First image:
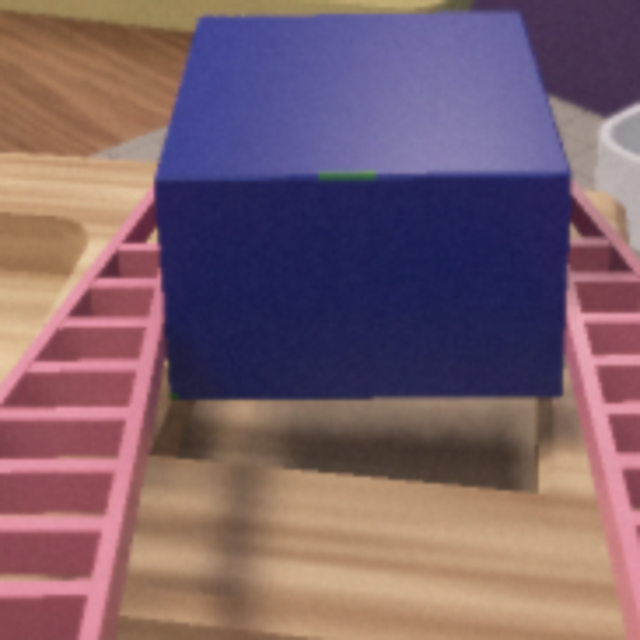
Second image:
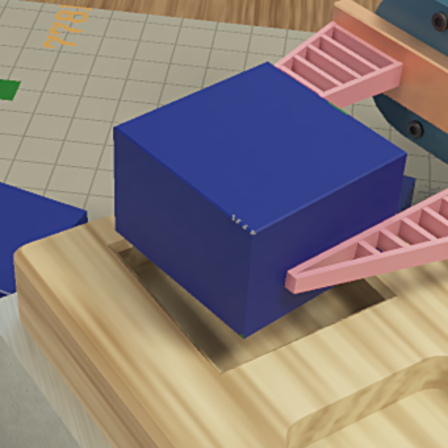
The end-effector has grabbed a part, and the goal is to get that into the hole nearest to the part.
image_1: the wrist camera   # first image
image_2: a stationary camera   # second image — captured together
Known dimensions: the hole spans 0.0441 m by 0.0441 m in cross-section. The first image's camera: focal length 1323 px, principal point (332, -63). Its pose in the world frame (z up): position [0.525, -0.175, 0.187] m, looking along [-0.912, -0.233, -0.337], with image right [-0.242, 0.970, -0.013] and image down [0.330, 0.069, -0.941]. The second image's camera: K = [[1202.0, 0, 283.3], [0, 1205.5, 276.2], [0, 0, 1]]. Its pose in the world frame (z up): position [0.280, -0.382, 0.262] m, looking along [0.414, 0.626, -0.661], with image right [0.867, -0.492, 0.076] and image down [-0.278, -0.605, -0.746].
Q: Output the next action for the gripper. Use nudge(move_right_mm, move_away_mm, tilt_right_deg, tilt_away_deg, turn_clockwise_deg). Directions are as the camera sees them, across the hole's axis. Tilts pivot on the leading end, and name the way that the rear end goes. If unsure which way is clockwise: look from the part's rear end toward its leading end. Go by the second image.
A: nudge(0.2, 0.1, 0, 0, 8)
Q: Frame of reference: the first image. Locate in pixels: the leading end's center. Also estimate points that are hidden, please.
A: (363, 287)
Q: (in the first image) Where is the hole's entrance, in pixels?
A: (364, 341)
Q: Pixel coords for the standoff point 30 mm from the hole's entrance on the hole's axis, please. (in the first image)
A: (362, 132)
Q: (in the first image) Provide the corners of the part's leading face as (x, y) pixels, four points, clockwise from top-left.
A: (209, 199), (516, 196), (562, 399), (170, 403)
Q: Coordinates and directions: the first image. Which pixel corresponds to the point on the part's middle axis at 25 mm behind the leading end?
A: (361, 109)
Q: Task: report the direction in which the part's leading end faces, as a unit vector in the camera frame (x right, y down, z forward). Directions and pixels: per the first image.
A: [0.02, 0.94, 0.34]
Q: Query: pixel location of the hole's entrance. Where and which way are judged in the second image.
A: (250, 270)
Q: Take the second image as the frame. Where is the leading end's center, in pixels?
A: (252, 243)
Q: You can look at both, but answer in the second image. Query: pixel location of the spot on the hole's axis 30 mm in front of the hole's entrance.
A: (259, 162)
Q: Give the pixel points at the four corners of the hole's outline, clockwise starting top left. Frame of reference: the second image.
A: (117, 246), (275, 188), (387, 294), (221, 366)
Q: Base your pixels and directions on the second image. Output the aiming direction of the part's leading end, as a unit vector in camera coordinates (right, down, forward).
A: [-0.08, 0.74, 0.67]
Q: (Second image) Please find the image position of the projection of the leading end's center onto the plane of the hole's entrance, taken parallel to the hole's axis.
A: (250, 270)
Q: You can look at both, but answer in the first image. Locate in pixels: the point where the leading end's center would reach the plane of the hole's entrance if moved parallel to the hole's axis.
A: (364, 340)
